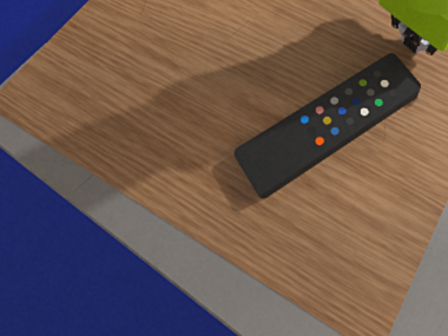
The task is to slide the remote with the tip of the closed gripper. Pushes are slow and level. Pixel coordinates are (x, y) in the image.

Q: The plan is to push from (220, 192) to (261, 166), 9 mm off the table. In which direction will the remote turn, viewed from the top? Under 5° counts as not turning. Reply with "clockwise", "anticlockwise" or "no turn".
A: no turn

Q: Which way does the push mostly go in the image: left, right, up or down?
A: right
